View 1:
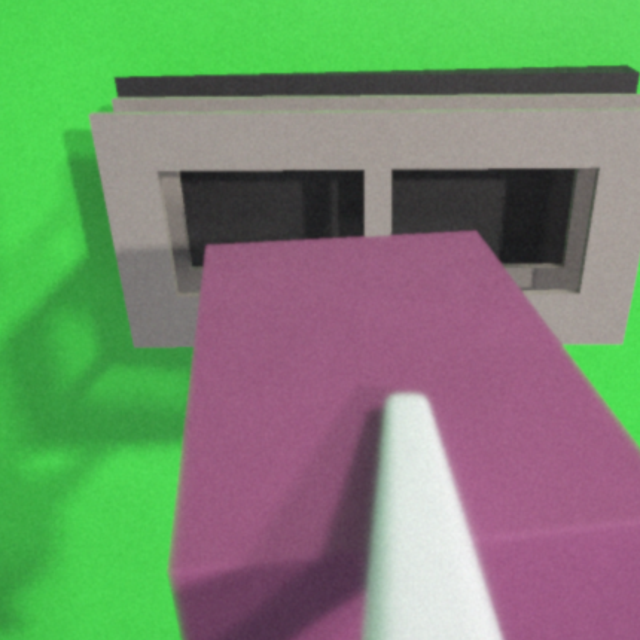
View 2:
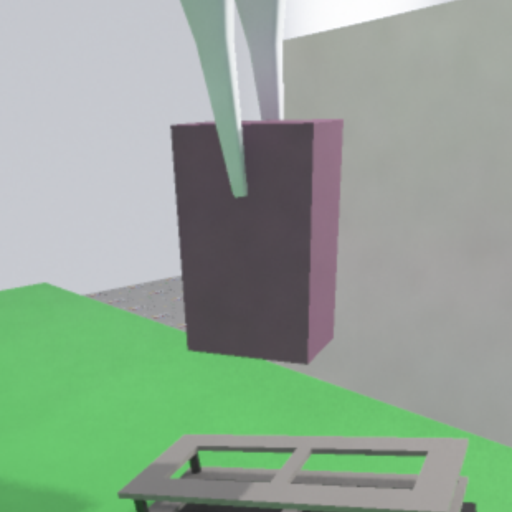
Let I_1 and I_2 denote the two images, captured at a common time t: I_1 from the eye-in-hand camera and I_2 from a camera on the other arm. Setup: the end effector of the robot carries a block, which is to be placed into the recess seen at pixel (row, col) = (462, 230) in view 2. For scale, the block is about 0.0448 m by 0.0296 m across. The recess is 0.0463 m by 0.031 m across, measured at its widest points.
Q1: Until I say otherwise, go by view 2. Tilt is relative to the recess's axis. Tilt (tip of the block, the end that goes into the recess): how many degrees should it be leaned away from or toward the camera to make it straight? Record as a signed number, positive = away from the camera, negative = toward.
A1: -4.2°
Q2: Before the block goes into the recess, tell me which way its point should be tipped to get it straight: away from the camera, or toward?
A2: Toward
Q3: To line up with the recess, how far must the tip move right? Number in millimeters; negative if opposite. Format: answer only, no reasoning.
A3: -18.9
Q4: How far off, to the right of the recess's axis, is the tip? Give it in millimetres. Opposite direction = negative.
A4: 18.9
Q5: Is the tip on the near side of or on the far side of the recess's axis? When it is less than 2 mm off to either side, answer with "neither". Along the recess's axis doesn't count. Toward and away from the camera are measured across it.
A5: Near side
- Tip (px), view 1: [345, 316]
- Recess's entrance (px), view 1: [265, 236]
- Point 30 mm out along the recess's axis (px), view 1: [247, 291]
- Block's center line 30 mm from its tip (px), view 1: [370, 415]
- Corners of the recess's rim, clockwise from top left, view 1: [156, 170], [364, 169], [365, 295], [176, 296]
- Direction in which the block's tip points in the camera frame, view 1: [-0.14, -0.51, 0.85]
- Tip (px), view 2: [261, 344]
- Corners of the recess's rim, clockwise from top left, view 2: [162, 477], [197, 445], [297, 447], [269, 482]
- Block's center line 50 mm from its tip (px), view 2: [259, 191]
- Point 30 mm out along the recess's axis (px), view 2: [217, 391]
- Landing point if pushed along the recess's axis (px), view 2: [278, 461]
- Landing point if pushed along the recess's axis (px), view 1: [350, 224]
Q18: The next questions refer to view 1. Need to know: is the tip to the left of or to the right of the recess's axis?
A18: Right
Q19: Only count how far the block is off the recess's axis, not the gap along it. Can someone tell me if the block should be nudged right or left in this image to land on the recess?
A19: It should be nudged left.
